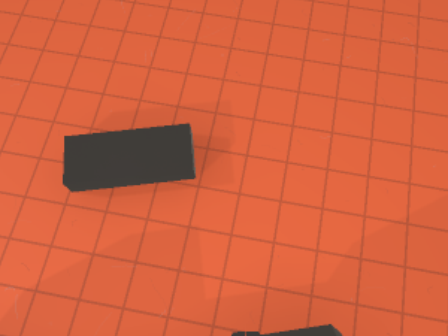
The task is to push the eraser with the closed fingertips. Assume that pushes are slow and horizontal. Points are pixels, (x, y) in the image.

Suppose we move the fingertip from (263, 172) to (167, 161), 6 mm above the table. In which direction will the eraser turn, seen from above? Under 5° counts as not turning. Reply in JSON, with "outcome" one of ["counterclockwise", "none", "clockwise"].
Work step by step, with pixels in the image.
In the image, it goes mostly left.
The center of mass is at (131, 157).
The push's line passes through the center of mass.
Pushing left, through the center of mass, slides it with almost no turn.
Answer: {"outcome": "none"}
